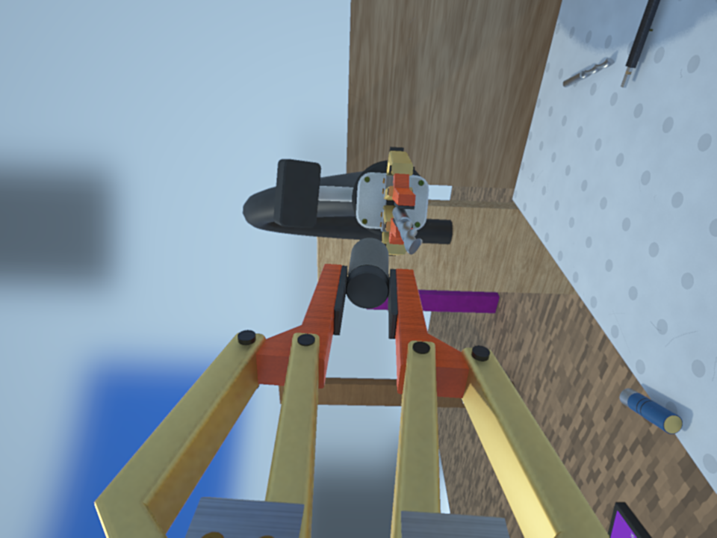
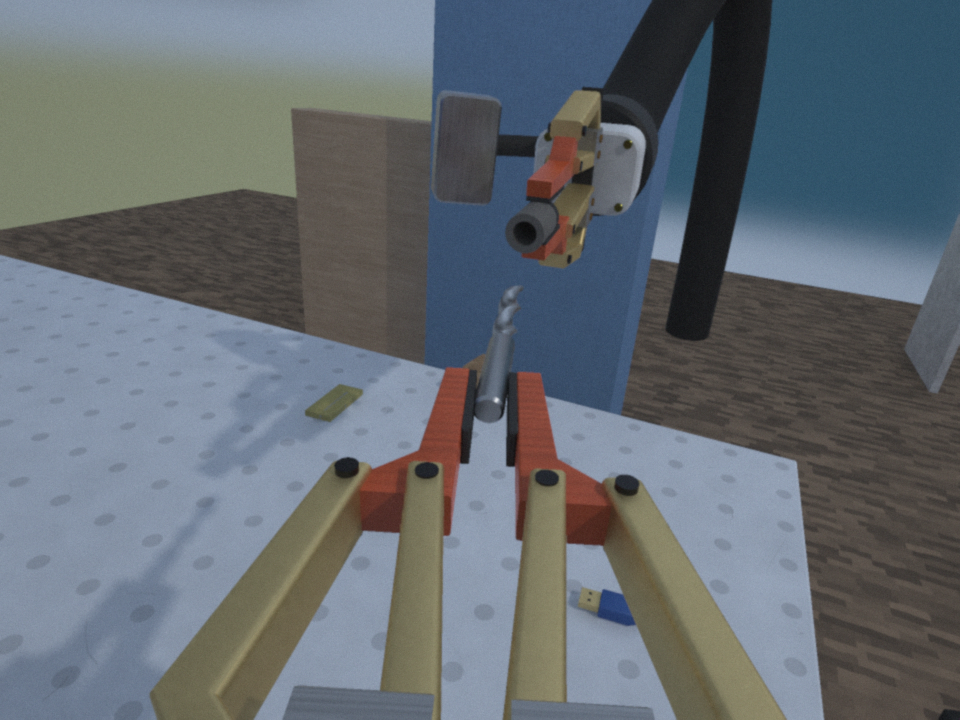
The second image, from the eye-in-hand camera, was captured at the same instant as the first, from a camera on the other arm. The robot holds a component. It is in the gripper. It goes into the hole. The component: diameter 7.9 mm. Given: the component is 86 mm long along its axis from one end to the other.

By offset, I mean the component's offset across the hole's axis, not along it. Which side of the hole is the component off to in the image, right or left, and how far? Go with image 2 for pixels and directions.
Left, 0.9 mm
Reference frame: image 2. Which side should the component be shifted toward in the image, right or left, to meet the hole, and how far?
Right, 0.9 mm
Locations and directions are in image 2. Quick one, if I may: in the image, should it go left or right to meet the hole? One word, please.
right
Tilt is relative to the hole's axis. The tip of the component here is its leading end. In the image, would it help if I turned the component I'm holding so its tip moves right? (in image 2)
Yes
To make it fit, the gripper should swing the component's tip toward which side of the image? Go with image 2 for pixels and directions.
Right
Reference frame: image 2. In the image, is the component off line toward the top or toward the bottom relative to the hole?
Toward the bottom
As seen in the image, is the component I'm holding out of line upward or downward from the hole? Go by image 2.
downward
